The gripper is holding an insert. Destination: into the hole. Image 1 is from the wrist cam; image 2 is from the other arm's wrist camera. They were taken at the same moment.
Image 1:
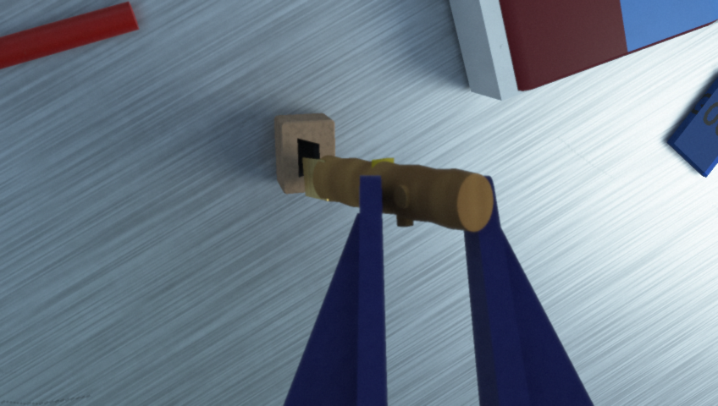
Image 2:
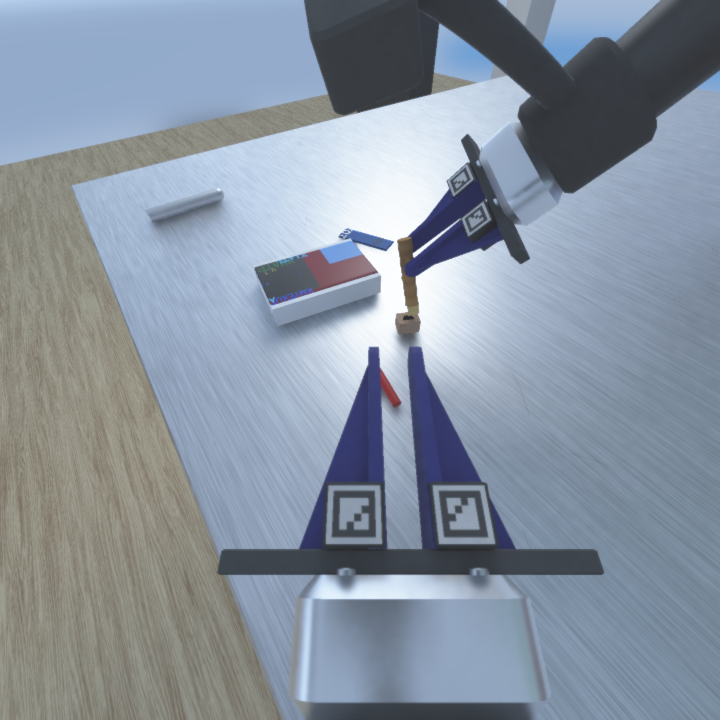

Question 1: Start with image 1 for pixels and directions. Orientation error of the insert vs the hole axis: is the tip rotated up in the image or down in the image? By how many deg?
down, 7°

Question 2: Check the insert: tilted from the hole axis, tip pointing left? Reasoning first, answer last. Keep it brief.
Tip at [312, 175]
50 mm back along its center line: [437, 196]
If it were straight, that would be at [363, 239]
The difference has a component of 78.3 px right
At about 5.16 px/mm, that's 78.3 / 5.16 = 15.2 mm
Its rear end leans asin(15.2 / 50) = 18° that way, so its tip points left
Answer: yes

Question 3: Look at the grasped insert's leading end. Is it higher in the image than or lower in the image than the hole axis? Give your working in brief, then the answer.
Tip at [312, 175], hole at [309, 157]
Gap along the axis ≈ 3.6 mm
Pushed straight in, it lands at [310, 172]
Its miss has a component of 15.0 px down in the image
Scale that way ≈ 3.82 px/mm
Offset = 15.0 / 3.82 = 3.9 mm
Answer: lower
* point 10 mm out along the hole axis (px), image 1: [316, 166]
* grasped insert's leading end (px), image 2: [413, 313]
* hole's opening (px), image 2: [408, 317]
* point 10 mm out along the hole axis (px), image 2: [409, 308]
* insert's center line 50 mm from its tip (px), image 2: [405, 253]
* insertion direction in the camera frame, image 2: [0.03, 0.63, 0.77]
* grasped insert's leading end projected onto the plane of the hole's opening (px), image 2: [412, 316]
